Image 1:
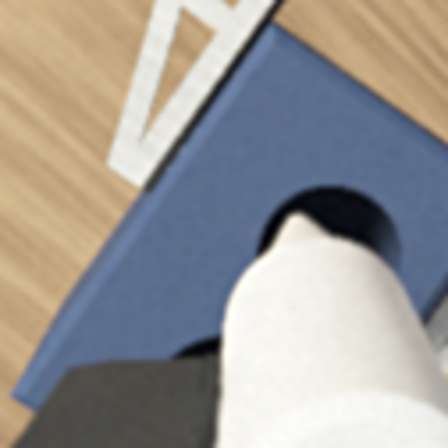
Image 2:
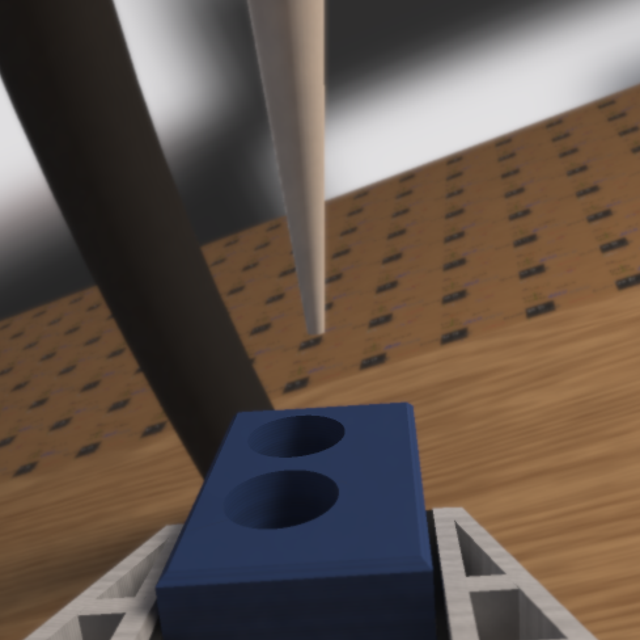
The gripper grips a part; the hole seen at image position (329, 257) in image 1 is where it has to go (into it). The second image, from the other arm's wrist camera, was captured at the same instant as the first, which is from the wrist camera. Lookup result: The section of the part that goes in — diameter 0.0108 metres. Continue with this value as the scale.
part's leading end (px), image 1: (298, 227)
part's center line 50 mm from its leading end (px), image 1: (317, 322)
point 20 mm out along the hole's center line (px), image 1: (338, 287)
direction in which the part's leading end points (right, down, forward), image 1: [-0.06, -0.07, 1.00]
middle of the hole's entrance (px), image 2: (281, 497)
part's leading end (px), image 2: (316, 332)
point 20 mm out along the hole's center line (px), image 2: (266, 360)
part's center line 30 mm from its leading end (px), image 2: (293, 83)
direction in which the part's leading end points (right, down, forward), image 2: [0.06, 0.96, 0.26]
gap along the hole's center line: 24.3 mm
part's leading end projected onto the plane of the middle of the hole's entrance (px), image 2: (331, 505)
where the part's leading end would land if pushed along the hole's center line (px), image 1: (291, 197)
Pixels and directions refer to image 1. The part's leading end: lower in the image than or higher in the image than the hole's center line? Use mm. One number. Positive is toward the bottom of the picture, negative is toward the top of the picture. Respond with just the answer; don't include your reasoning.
-6.5
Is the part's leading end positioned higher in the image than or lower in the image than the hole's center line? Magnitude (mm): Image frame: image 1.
higher, 6.5 mm
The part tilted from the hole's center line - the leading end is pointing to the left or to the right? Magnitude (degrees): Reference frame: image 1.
0 degrees
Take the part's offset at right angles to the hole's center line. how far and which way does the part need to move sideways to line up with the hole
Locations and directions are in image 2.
6.6 mm left
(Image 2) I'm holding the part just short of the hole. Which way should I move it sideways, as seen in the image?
Left.
